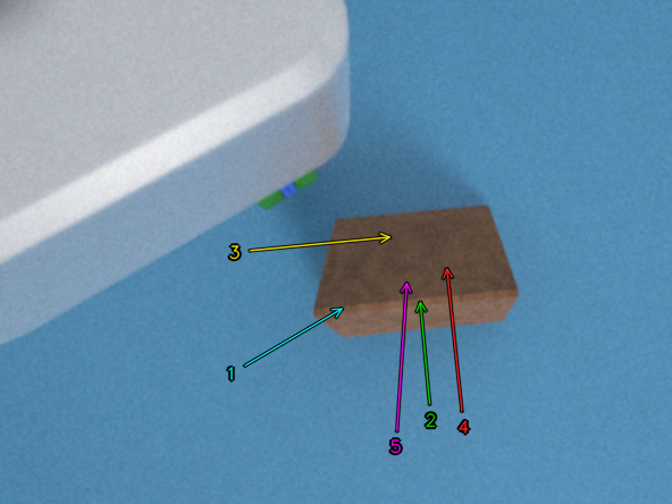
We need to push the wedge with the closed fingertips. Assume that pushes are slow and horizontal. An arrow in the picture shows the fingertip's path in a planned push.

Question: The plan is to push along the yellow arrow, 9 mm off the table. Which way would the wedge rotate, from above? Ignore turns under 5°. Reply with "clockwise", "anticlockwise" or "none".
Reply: clockwise
